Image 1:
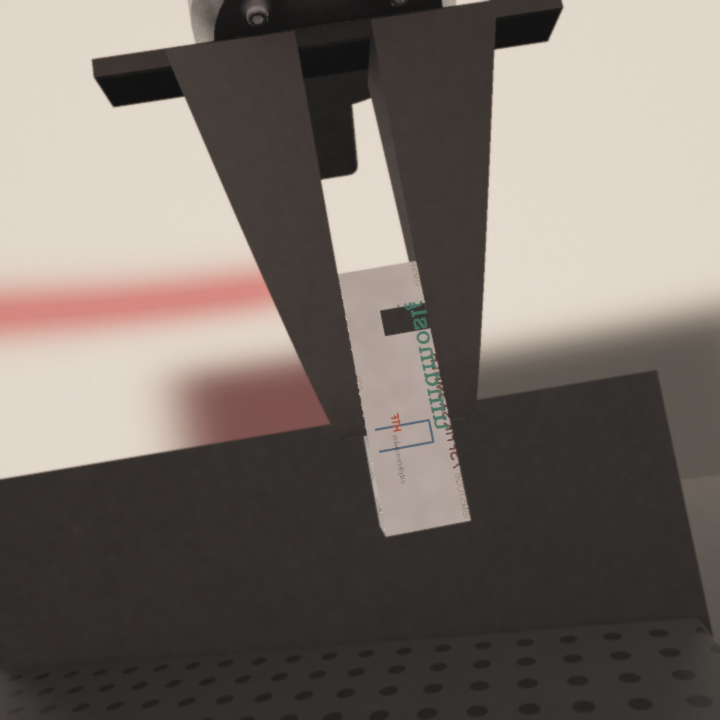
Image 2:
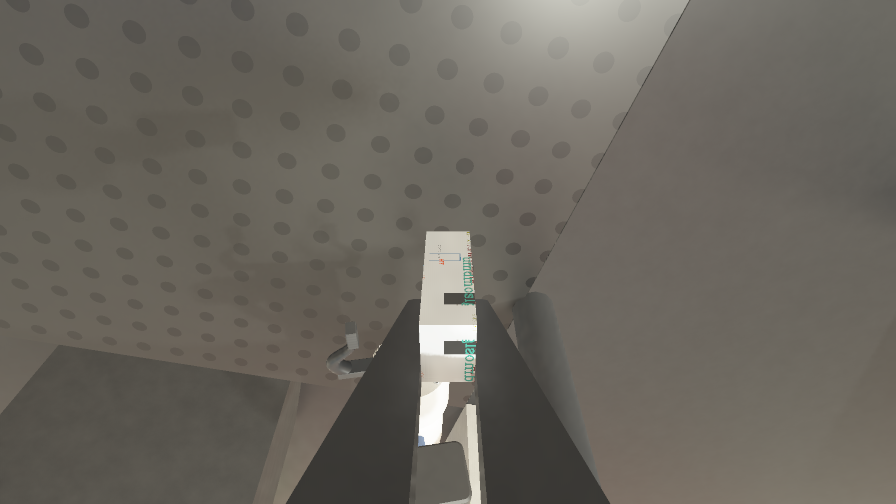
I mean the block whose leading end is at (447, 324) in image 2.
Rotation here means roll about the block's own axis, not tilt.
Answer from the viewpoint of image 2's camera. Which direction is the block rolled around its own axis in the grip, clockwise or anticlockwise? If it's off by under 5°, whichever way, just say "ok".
ok
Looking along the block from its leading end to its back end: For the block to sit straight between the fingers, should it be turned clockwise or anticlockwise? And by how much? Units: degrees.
0°
